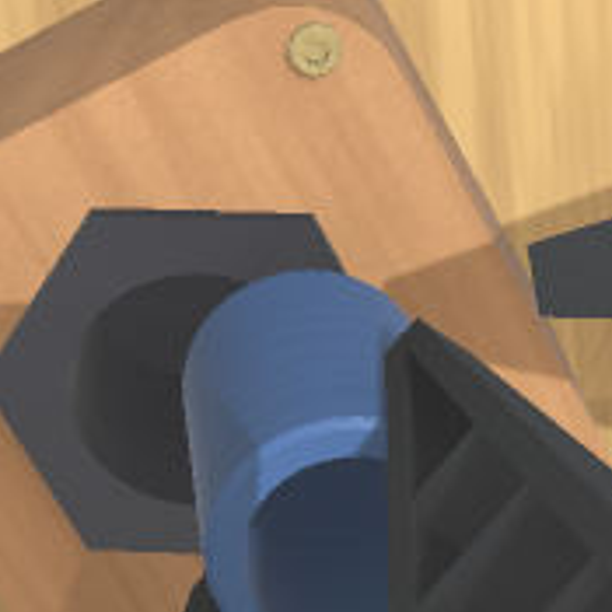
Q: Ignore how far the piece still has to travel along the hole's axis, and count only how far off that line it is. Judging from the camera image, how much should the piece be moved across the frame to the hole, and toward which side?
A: 9.7 mm toward the left
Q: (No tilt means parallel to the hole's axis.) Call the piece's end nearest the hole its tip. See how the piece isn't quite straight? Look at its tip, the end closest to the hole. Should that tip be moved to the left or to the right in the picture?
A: Right
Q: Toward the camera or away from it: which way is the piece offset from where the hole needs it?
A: Toward
